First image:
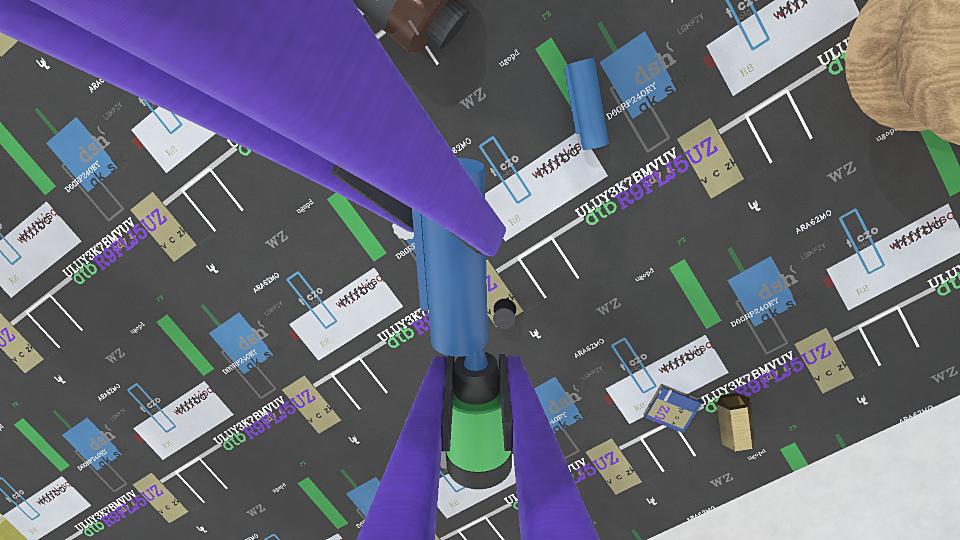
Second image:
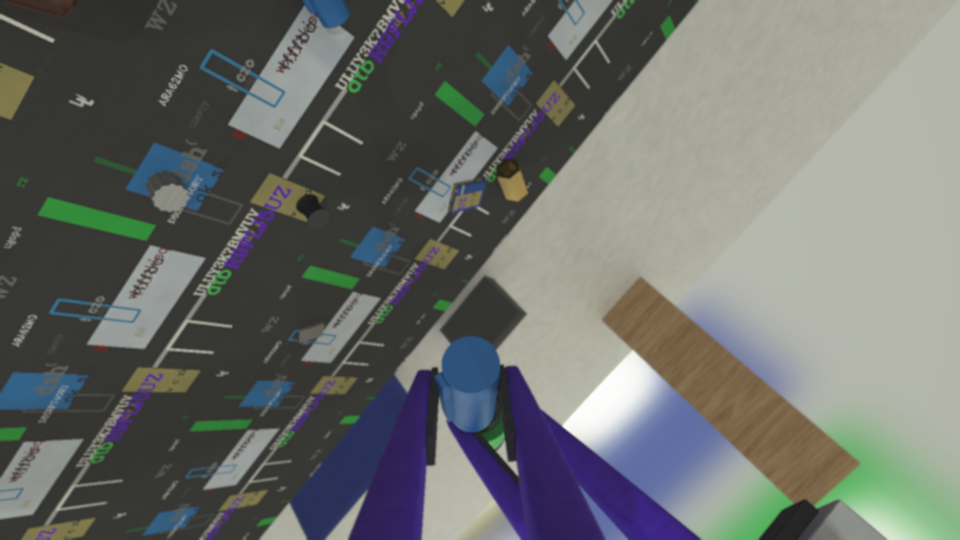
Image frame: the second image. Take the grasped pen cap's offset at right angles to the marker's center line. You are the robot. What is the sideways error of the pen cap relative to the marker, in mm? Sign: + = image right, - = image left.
-4.6 mm

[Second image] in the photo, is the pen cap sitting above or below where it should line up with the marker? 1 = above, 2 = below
2

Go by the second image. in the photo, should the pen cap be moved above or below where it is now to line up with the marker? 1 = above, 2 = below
1
